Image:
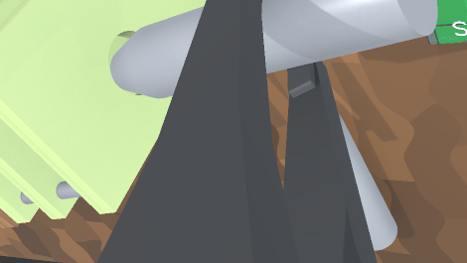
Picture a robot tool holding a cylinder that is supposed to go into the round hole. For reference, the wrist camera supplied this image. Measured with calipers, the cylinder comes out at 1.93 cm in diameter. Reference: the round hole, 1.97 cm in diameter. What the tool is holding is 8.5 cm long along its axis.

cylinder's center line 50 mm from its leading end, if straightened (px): [272, 25]
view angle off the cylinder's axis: 41.4 degrees
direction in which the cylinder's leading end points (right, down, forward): [-0.77, 0.25, 0.59]
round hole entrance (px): [134, 62]
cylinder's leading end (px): [127, 69]
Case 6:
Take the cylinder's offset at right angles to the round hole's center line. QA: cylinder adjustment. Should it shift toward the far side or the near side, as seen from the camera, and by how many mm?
Far side, 14.1 mm
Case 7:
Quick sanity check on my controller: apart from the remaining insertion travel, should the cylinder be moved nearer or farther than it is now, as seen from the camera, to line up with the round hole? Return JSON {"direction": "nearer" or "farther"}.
{"direction": "farther"}
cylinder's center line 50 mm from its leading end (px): [271, 28]
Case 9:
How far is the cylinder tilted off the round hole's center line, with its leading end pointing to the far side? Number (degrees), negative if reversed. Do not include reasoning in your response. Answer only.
0.8
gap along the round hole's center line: 11.6 mm
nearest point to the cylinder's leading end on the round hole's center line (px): [161, 54]
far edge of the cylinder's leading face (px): [142, 65]
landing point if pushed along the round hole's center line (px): [99, 78]
